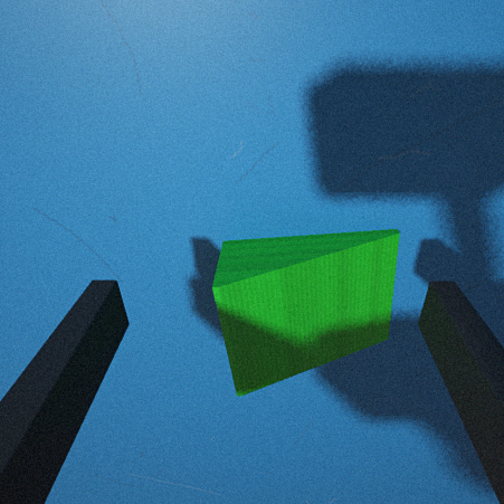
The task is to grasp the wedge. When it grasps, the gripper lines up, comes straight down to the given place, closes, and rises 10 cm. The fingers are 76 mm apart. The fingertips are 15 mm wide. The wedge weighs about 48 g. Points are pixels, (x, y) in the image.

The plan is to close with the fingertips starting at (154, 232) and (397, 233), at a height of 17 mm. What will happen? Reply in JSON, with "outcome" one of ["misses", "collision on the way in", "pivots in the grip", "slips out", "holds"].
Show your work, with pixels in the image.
Way in: clear.
Between the pads: nothing. They close 5 mm to the side of it.
Answer: {"outcome": "misses"}
